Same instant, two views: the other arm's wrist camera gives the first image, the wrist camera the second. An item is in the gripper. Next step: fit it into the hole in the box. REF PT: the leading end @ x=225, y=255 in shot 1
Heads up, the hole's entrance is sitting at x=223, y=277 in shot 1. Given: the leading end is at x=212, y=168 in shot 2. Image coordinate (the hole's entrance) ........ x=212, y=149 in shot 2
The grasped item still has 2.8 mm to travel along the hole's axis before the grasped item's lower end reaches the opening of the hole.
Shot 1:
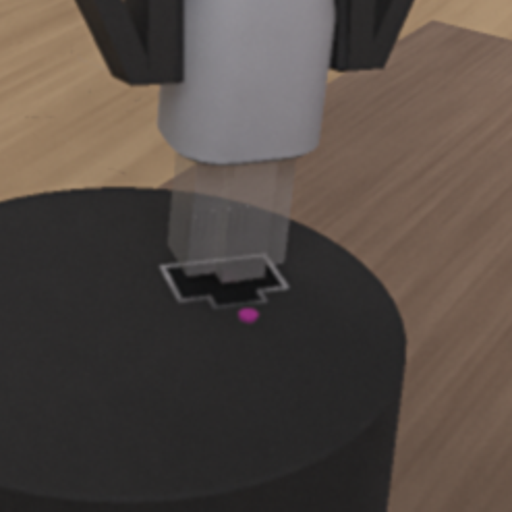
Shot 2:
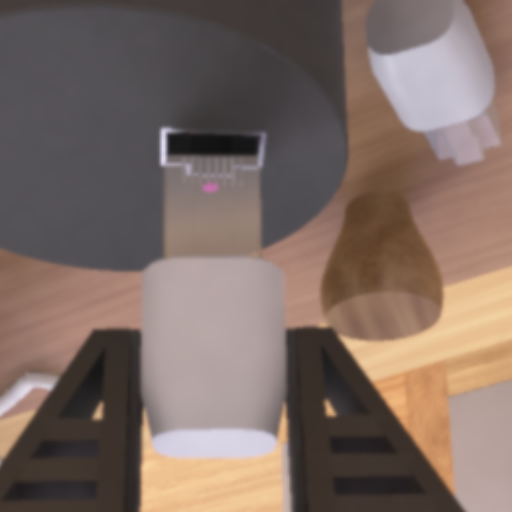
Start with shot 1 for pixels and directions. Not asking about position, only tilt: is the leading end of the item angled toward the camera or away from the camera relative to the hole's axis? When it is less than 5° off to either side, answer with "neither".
neither

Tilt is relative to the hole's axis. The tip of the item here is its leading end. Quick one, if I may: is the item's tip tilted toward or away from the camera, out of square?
Away
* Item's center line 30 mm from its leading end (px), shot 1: x=251, y=7
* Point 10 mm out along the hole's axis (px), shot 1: x=230, y=197
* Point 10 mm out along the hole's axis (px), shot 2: x=212, y=219
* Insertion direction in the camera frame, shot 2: [-0.02, -0.95, 0.30]
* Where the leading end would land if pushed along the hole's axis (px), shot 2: x=212, y=148
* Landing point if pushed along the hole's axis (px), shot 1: x=223, y=277
